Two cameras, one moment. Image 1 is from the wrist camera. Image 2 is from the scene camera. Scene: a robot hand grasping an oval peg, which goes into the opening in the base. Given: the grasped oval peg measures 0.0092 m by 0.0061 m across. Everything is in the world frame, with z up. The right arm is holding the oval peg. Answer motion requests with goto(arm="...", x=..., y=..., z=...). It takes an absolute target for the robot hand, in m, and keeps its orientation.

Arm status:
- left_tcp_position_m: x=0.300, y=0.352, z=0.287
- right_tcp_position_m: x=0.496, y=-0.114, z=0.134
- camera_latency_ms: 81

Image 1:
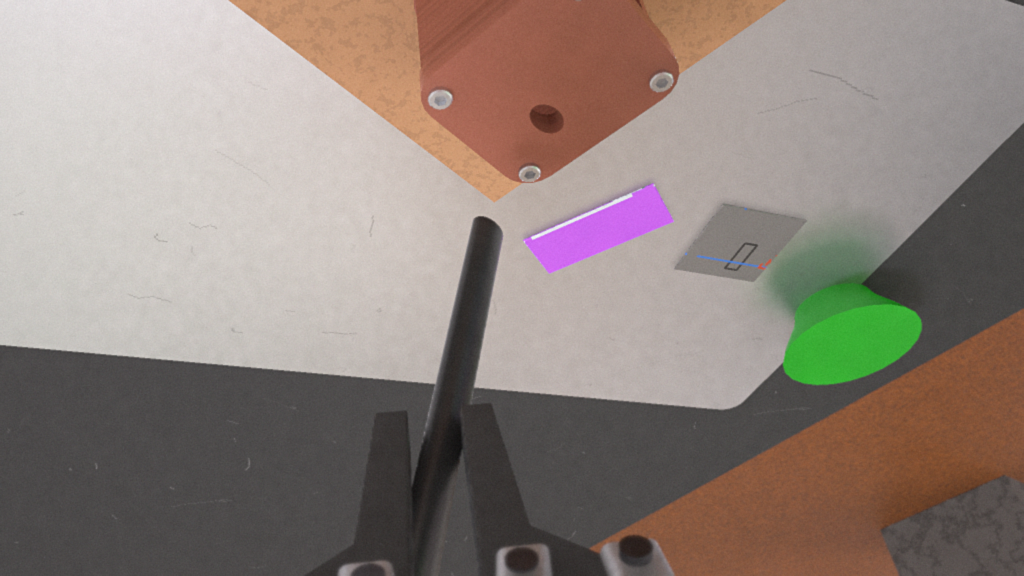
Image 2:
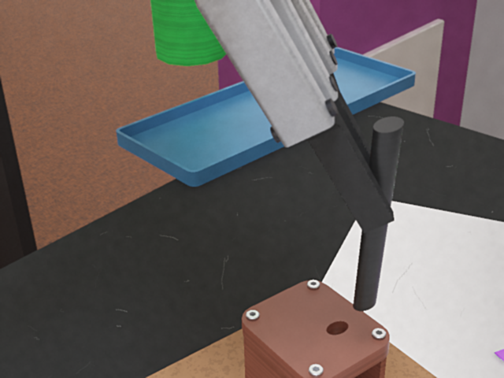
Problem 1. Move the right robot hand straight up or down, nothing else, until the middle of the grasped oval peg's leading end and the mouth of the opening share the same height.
goto(arm="right", x=0.496, y=-0.114, z=0.107)
